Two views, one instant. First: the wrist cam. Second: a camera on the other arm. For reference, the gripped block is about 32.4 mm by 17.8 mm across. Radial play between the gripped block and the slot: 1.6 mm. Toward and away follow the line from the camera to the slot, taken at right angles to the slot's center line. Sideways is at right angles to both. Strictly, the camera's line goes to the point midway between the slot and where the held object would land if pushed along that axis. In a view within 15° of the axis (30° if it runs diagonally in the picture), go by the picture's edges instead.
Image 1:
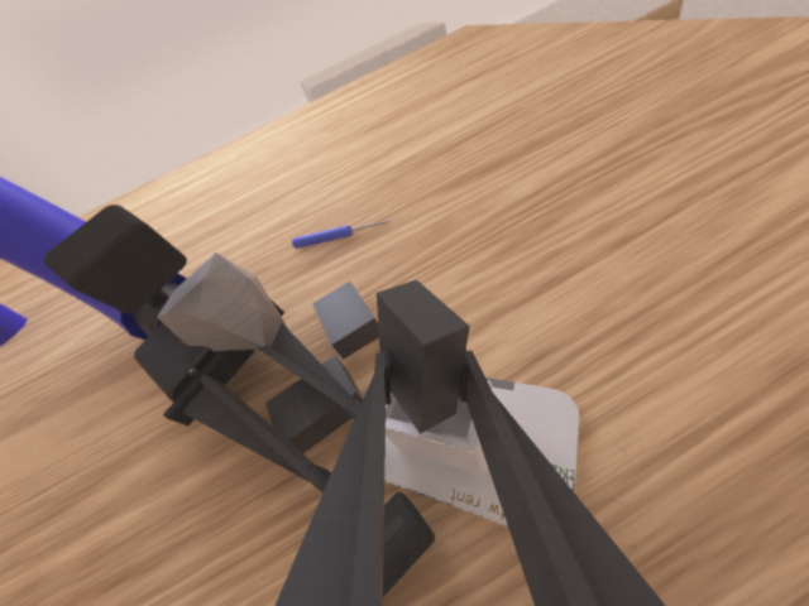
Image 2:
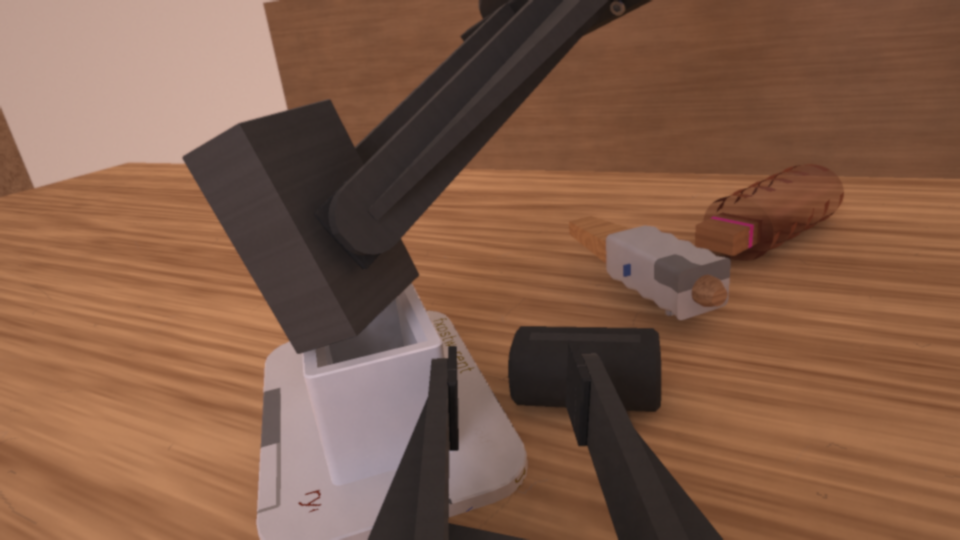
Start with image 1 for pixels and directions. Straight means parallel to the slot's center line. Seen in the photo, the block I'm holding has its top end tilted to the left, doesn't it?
No
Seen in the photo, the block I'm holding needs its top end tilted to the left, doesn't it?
Yes
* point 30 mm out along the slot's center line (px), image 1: [412, 367]
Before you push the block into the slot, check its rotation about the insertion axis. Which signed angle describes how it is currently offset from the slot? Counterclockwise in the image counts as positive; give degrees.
-36°
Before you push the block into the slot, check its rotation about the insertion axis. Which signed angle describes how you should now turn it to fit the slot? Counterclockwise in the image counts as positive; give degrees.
+36°
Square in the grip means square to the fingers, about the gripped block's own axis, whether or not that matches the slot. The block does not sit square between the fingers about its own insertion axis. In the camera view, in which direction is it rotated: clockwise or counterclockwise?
Counterclockwise
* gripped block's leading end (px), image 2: [363, 312]
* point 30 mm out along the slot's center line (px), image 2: [339, 203]
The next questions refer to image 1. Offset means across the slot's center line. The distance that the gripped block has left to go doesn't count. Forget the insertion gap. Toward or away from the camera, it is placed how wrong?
Too far away from the camera
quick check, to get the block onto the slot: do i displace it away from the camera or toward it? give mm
toward the camera, 4.4 mm
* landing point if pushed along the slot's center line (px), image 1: [419, 400]
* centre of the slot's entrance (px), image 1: [431, 402]
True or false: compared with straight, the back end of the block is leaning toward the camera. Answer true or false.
false
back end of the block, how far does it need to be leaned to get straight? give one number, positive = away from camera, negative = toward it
-2°
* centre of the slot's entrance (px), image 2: [363, 316]
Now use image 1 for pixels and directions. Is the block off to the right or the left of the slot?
It's off to the left.
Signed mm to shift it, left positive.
-4.1 mm
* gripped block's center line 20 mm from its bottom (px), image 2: [323, 239]
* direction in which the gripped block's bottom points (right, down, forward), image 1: [0.00, 0.80, 0.60]
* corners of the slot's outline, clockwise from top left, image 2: [317, 298], [392, 282], [417, 338], [325, 361]
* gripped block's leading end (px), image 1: [416, 395]
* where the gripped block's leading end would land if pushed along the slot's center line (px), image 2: [366, 327]
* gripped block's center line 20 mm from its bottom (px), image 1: [418, 364]
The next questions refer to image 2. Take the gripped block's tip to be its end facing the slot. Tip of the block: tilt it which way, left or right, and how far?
16° to the left
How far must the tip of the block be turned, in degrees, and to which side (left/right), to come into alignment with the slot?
16 degrees, left
